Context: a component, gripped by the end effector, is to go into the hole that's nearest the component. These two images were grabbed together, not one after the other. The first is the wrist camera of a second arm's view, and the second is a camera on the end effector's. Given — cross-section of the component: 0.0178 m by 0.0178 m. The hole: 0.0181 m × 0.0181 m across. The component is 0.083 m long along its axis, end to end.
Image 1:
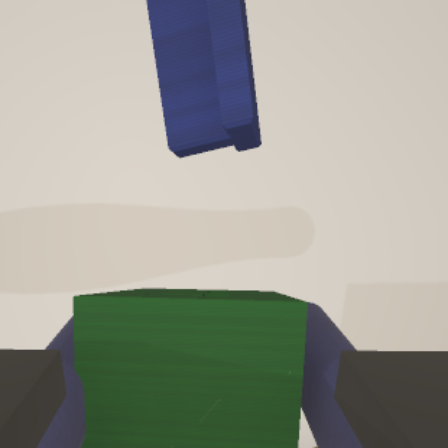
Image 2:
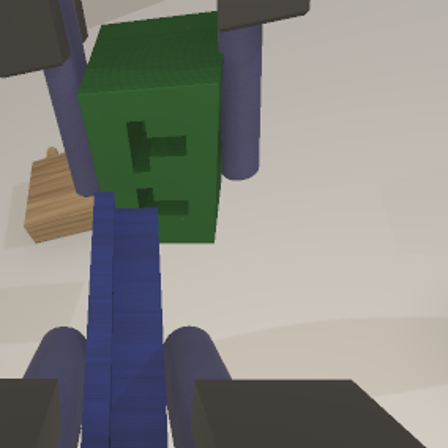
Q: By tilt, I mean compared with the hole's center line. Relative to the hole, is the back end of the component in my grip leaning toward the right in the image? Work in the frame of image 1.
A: No
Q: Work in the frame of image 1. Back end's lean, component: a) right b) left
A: b
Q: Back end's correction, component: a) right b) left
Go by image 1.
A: a
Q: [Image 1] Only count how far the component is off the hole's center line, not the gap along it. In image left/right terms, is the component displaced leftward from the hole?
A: No
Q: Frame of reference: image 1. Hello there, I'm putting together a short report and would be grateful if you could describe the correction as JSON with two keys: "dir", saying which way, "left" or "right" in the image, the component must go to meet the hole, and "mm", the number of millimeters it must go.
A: {"dir": "left", "mm": 5}
